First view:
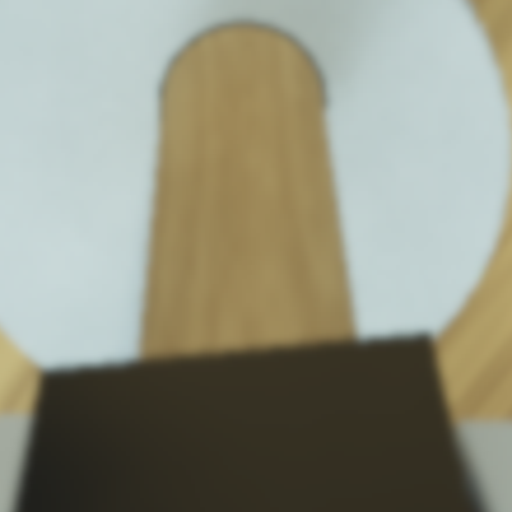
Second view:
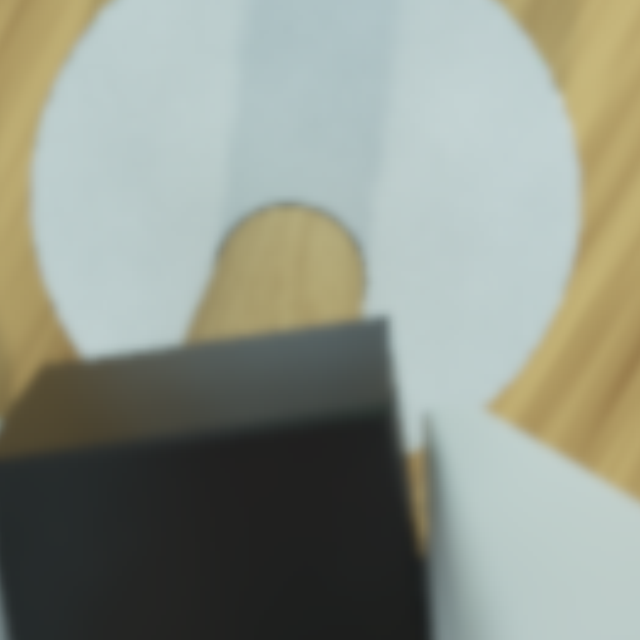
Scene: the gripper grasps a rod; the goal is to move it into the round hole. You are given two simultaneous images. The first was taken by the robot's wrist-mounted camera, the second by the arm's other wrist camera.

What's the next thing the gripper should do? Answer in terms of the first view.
It's lined up and straight, so guide it straight in.
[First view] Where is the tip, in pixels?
[242, 106]
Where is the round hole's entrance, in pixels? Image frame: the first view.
[242, 105]
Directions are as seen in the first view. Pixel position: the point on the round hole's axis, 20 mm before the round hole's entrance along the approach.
[243, 173]
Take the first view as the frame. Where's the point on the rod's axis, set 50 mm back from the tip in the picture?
[247, 306]
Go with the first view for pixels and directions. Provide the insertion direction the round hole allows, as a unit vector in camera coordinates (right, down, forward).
[0.02, -0.54, 0.84]
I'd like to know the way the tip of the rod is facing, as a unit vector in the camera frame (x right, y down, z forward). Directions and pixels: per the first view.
[0.02, -0.54, 0.84]
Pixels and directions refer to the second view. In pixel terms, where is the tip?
[289, 280]
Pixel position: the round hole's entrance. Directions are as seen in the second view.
[289, 280]
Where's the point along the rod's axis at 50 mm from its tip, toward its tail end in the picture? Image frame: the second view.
[266, 391]
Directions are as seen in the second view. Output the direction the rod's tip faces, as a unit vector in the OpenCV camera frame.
[0.00, -0.21, 0.98]
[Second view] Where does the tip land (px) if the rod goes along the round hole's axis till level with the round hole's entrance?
[289, 280]
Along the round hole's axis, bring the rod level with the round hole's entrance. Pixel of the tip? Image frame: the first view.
[242, 105]
